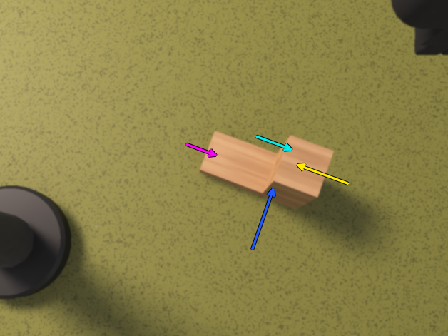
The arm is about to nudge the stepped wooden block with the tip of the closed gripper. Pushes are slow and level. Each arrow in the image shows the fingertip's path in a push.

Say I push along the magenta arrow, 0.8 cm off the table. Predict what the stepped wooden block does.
It slides along with almost no turn.
